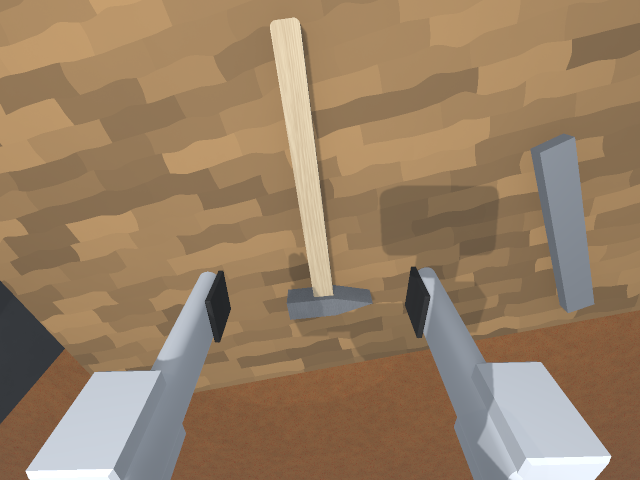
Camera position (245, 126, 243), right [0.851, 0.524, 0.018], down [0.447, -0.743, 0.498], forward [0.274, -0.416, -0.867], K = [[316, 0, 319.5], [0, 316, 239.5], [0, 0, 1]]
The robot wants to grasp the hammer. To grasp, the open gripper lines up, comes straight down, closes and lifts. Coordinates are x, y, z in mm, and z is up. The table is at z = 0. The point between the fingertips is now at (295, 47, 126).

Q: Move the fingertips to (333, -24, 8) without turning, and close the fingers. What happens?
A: It's held firmly, and lifts cleanly.

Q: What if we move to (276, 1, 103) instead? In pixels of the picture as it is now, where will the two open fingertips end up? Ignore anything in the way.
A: (174, 306) and (320, 303)

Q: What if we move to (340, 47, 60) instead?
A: (311, 256) and (433, 253)
